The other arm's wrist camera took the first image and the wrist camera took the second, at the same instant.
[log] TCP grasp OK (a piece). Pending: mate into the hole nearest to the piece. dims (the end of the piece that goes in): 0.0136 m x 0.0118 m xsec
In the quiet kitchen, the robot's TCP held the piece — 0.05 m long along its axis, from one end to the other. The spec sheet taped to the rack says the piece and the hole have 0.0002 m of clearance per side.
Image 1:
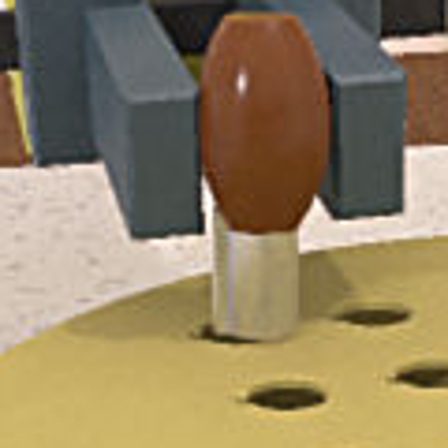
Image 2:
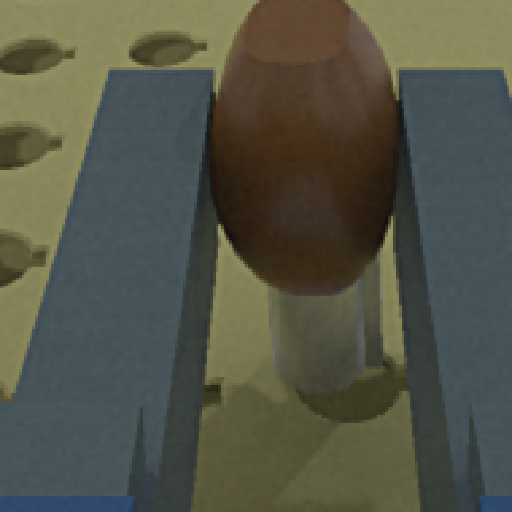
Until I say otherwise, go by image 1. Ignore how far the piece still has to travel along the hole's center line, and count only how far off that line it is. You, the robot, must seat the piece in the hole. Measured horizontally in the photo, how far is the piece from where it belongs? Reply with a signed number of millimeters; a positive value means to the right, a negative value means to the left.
+4 mm

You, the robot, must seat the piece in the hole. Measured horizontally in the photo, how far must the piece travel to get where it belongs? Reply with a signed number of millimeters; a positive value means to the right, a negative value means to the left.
-4 mm

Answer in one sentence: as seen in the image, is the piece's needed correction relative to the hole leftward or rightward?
Its needed correction is leftward.

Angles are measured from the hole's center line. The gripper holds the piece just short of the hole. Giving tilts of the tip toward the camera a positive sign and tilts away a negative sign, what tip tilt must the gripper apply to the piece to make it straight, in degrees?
-6°

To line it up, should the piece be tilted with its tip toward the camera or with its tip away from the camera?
Tilt it 6° with its tip away from the camera.

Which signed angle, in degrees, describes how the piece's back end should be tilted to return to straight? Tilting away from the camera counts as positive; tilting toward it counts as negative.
-6°

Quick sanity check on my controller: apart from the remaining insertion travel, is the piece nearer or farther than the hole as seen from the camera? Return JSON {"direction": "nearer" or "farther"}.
{"direction": "nearer"}

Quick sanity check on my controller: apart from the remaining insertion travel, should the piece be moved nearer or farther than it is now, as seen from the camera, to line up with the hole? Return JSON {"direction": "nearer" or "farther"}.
{"direction": "farther"}
